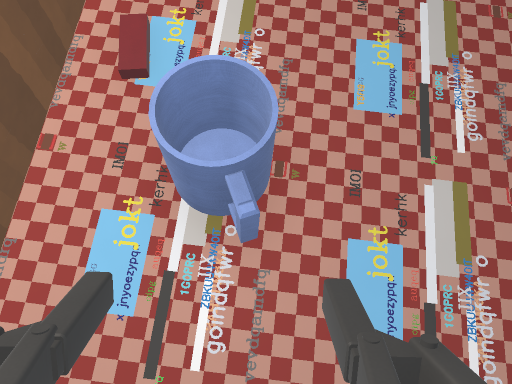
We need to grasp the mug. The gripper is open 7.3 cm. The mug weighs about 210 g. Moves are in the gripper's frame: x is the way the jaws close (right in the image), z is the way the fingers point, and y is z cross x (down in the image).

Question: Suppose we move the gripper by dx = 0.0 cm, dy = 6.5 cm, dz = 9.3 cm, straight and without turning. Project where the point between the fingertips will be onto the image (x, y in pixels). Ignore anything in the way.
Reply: (229, 318)

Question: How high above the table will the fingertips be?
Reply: 3.9 cm

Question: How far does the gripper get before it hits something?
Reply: All the way
